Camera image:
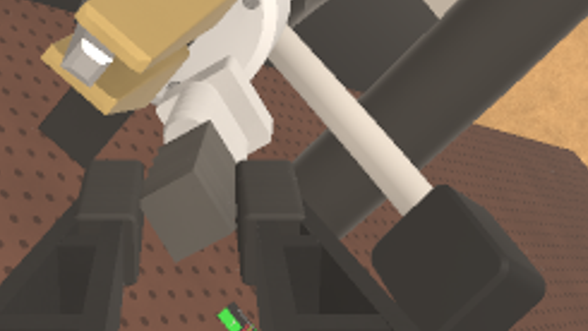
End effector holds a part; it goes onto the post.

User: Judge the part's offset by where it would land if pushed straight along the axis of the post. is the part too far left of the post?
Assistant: no
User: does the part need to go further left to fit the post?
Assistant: yes
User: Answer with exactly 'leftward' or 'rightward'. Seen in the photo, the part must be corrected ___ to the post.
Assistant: leftward
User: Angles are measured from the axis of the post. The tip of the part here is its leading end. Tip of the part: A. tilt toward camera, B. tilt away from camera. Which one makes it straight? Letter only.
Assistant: A
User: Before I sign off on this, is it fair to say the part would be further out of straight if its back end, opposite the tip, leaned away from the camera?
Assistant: No
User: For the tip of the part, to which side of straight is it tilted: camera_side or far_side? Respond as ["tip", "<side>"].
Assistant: ["tip", "far_side"]
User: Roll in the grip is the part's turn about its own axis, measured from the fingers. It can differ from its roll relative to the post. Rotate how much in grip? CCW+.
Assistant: -31.5°
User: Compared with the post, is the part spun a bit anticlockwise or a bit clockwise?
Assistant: clockwise
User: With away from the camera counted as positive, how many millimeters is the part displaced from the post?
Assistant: 5 mm
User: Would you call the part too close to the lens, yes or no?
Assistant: No
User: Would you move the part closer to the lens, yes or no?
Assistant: Yes
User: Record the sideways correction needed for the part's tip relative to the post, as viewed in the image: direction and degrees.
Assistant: Left, 7.4°
